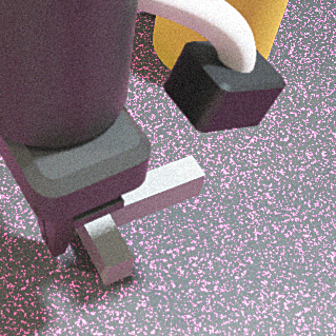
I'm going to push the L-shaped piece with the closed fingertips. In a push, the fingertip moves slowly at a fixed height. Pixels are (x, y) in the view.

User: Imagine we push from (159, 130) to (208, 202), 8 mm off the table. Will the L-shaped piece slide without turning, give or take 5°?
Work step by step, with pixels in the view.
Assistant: In the view, it goes mostly down.
The center of mass is at (129, 211).
The push's line passes right of the center of mass.
Pushing down, right of the center of mass, turns it clockwise.
Answer: No.
